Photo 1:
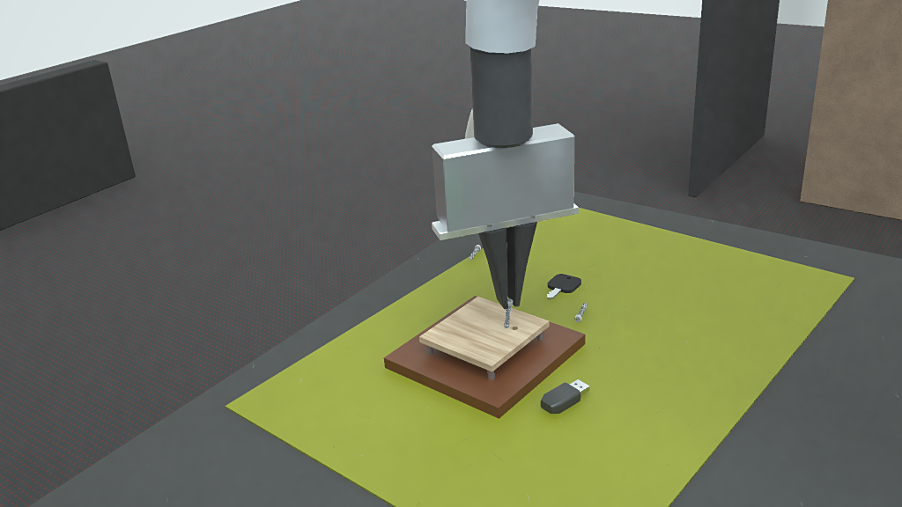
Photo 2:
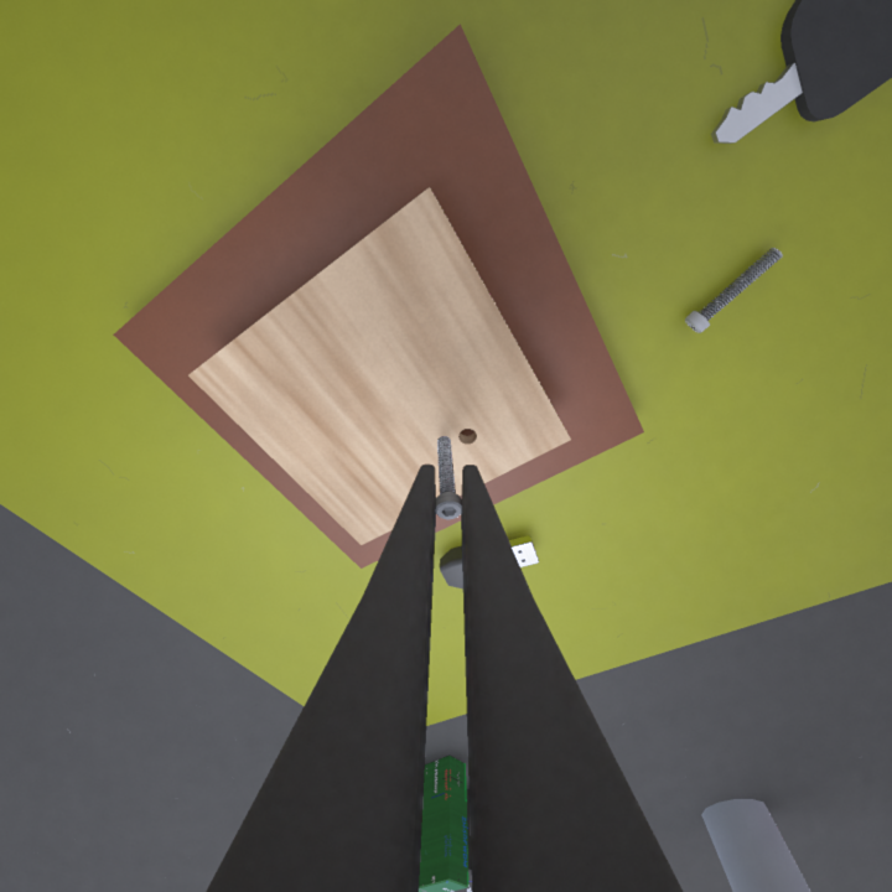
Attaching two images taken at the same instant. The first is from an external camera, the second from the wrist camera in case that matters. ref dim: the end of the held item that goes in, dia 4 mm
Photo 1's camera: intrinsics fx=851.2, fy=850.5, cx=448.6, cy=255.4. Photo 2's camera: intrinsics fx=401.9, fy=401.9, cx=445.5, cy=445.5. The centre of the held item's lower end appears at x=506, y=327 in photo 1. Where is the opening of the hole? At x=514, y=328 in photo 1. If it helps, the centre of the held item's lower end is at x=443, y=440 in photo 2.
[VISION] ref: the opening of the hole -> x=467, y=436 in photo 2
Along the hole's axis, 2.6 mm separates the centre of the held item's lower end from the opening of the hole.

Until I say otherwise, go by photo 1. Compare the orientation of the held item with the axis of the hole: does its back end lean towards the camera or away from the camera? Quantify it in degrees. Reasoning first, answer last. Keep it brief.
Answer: If it were straight, the held item would be seen about 58° from end-on
It's seen about 52° from end-on
Its back end leans 58 - 52 = 6° towards the camera, so its leading end points away from the camera
=> 6 deg towards

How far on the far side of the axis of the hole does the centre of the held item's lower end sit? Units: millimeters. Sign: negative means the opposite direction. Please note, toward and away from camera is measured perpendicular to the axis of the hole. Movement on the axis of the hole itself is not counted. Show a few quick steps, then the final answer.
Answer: Photo 1: leading end at x=506, y=327, hole at x=514, y=328
Photo 2: leading end at x=443, y=440, hole at x=467, y=436
Let g be the gap along the axis, d the offset away from photo 1's camera, and s the offset to the right in photo 1
s ≈ -6.3 mm
In photo 1 it looks 1.0 mm out along the axis: 0.85 g + 0.53 d = 1.0
In photo 2 it looks 0.7 mm out along the axis: 0.49 g - 0.79 d + 0.38 s = 0.7
Solving: g = 2.6 mm, d = -2.3 mm
=> -2.3

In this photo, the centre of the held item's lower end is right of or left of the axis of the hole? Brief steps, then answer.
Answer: Leading end at x=506, y=327, hole at x=514, y=328
Gap along the axis ≈ 2.6 mm
Pushed straight in, it lands at x=506, y=330
Its miss has a component of 8.0 px left
Scale that way ≈ 1.26 px/mm
Offset = 8.0 / 1.26 = 6.3 mm
=> Left

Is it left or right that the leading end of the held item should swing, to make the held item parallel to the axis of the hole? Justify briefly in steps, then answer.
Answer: Leading end at x=506, y=327
20 mm back along its center line: x=508, y=307
If it were straight, that would be at x=505, y=305
The difference has a component of 2.7 px right
At about 1.29 px/mm, that's 2.7 / 1.29 = 2.1 mm
Its back end leans asin(2.1 / 20) = 6° that way, so its leading end points left
=> Right
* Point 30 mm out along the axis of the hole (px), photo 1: x=513, y=295
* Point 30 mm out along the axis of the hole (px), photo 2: x=472, y=503
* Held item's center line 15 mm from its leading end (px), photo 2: x=446, y=477
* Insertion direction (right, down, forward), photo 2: [0.01, -0.51, 0.86]
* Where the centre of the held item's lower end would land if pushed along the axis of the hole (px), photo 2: x=444, y=436

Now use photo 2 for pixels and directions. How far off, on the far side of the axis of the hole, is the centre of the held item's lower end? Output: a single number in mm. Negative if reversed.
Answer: -0.2

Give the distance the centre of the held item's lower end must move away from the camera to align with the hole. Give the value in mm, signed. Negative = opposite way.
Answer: 0.2
